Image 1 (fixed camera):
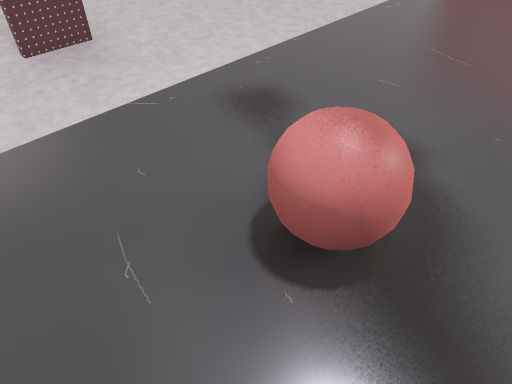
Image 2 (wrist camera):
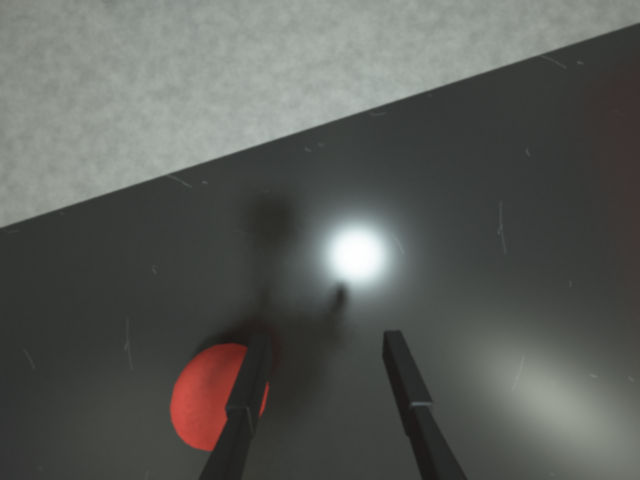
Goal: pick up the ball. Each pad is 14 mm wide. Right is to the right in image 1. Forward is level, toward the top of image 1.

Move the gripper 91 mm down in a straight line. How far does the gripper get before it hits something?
All the way
